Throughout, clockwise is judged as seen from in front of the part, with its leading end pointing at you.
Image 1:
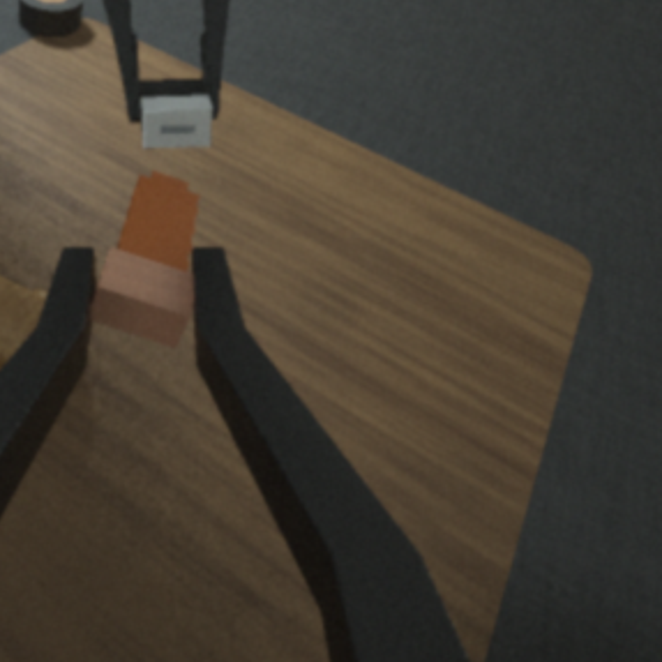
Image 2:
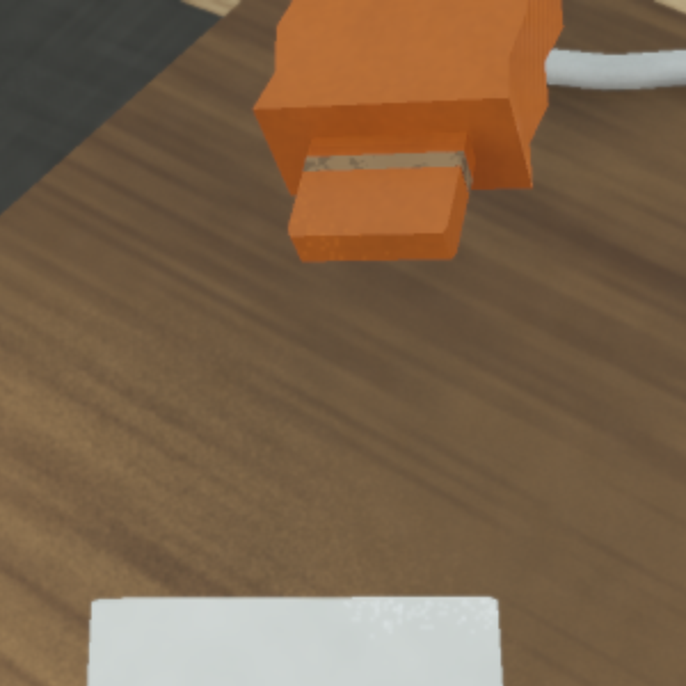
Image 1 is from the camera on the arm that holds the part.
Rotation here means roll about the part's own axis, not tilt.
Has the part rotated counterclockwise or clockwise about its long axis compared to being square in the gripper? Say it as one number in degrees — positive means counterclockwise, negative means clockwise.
18

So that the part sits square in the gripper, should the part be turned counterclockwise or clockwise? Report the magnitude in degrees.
18 deg clockwise
